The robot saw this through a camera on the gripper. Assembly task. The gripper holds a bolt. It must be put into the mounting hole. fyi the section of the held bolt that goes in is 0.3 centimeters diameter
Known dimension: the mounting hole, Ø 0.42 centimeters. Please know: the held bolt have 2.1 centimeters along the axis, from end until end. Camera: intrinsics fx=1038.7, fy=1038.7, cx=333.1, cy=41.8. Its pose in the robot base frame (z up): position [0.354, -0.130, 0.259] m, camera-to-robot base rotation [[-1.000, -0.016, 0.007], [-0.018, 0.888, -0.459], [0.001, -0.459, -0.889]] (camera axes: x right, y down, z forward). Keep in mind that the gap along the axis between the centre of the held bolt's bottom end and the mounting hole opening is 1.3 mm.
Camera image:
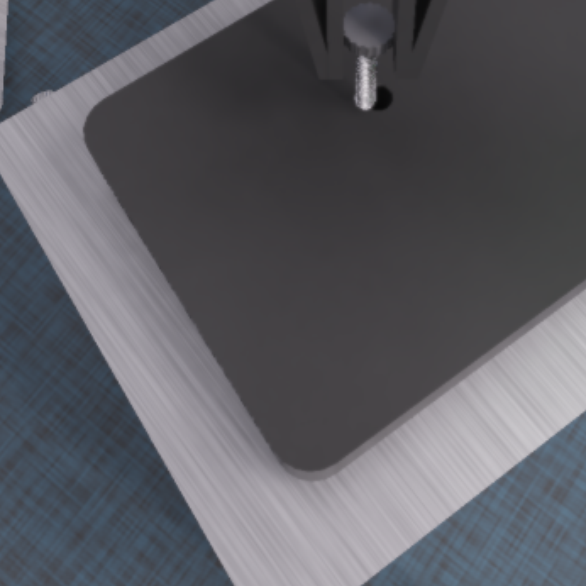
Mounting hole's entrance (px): (378, 97)
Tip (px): (364, 101)
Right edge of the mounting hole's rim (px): (391, 98)
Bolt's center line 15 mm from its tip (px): (367, 48)
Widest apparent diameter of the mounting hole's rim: 28 px
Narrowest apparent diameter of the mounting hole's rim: 25 px
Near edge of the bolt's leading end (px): (364, 110)
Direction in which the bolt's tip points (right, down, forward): [0.00, 0.53, 0.85]
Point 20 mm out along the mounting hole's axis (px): (383, 35)
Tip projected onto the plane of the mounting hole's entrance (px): (364, 104)
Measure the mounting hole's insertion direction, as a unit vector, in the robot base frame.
[0.00, 0.00, -1.00]
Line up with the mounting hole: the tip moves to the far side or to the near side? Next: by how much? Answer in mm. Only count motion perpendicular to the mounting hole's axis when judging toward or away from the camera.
1.4 mm to the far side
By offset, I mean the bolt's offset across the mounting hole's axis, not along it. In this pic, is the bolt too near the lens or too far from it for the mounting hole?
Too near
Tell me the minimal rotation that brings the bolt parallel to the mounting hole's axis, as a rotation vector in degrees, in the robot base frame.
[-5, 0, 0]
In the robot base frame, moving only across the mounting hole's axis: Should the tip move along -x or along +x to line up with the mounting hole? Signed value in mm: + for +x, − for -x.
-2.0
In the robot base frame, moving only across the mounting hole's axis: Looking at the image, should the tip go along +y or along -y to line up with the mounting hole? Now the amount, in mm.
1.3 mm -y
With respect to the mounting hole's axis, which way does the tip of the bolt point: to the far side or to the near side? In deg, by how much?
5.0° to the near side
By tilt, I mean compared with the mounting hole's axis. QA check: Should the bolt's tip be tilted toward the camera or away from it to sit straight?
The tip should be tilted 5.0° away from the camera.
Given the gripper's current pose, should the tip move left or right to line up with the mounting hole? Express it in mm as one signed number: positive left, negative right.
-1.9
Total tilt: 5.0°
